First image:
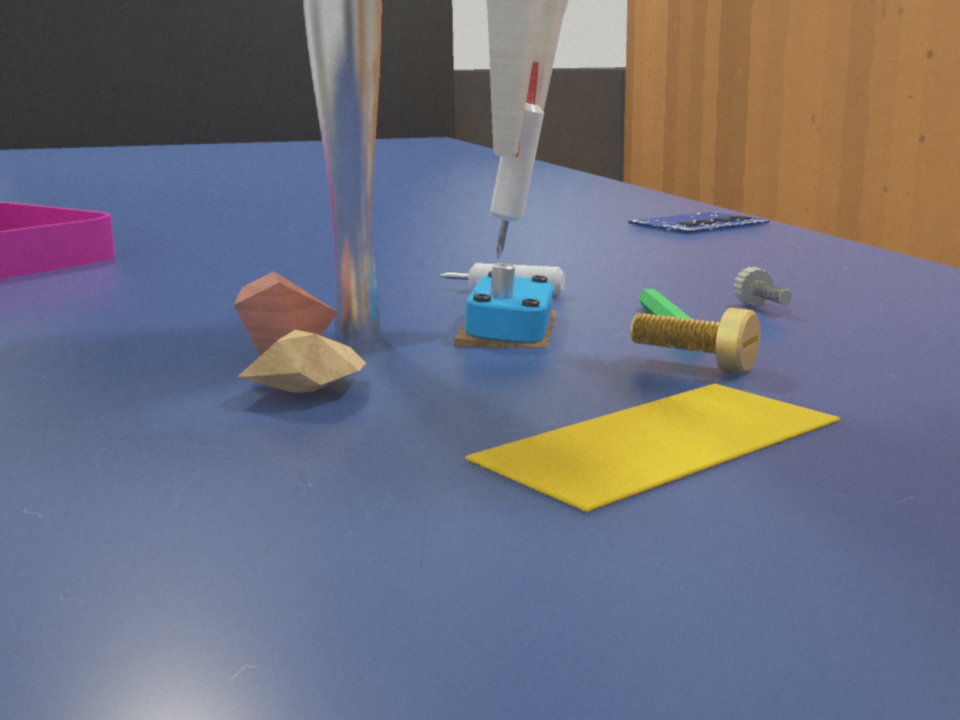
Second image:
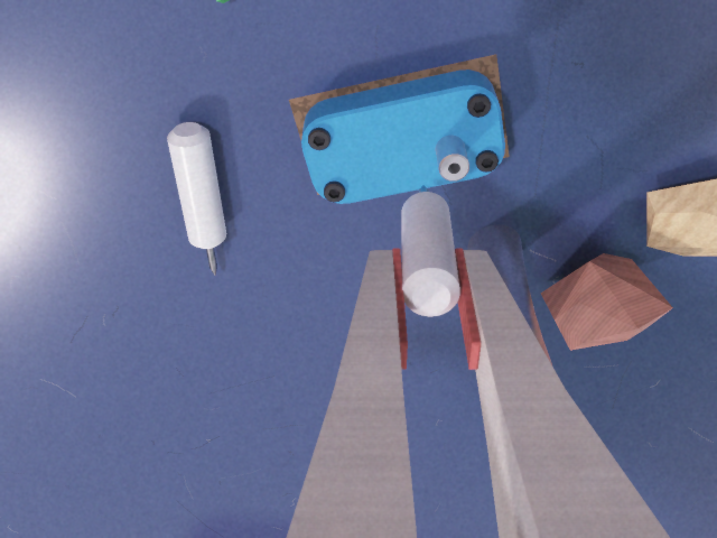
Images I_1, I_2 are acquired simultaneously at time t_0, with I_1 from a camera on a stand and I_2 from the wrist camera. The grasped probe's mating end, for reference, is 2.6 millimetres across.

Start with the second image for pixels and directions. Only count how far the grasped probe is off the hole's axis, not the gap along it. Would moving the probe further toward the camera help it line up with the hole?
Yes
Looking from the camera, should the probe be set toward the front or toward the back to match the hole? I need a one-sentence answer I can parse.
It should be set toward the front.
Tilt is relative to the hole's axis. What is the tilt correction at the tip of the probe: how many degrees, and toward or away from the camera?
6° toward the camera
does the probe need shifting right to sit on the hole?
yes
